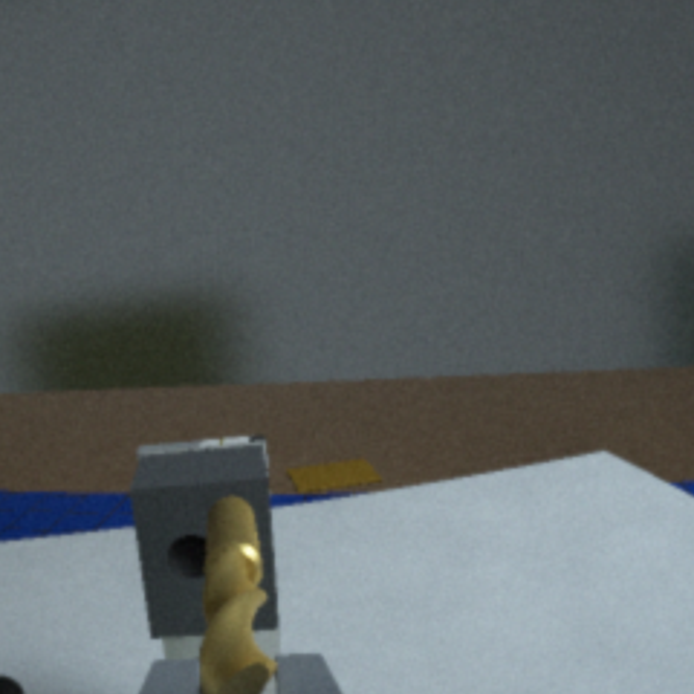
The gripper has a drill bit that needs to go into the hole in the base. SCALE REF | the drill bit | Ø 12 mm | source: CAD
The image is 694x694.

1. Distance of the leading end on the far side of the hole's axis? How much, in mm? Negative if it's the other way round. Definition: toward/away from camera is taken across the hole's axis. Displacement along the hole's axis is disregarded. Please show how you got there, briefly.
Leading end at (230, 517), hole at (191, 557)
Gap along the axis ≈ 10.3 mm
Pushed straight in, it lands at (230, 503)
Its miss has a component of 55.1 px closer to the camera
Scale that way ≈ 3.32 px/mm
Offset = 55.1 / 3.32 = 16.6 mm
Final answer: -16.6

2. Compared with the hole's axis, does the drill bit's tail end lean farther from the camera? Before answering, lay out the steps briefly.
Leading end at (230, 517)
50 mm back along its center line: (233, 581)
If it were straight, that would be at (233, 611)
The difference has a component of 29.3 px closer to the camera
At about 4.4 px/mm, that's 29.3 / 4.4 = 6.7 mm
Its tail end leans asin(6.7 / 50) = 8° that way, so its leading end points farther from the camera
Final answer: no

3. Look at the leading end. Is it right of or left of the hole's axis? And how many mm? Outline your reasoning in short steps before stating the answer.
Leading end at (230, 517), hole at (191, 557)
Gap along the axis ≈ 10.3 mm
Pushed straight in, it lands at (230, 503)
Its miss has a component of 37.0 px right
Scale that way ≈ 3.63 px/mm
Offset = 37.0 / 3.63 = 10.2 mm
Final answer: 10.2 mm right
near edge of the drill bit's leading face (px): (231, 499)
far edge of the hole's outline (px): (190, 578)
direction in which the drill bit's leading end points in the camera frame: [0.06, -0.08, 0.99]
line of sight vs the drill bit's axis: 15°
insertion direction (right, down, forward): [0.06, -0.22, 0.97]
